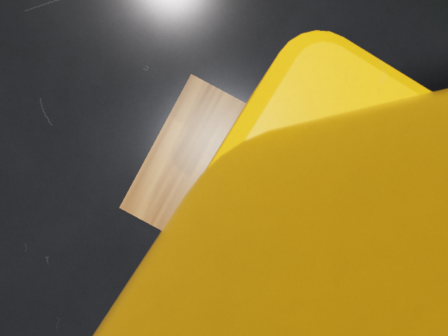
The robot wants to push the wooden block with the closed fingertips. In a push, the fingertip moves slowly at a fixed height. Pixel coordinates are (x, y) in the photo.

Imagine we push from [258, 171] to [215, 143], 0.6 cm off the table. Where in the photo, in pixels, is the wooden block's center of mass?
[190, 157]

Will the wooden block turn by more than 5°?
Yes.
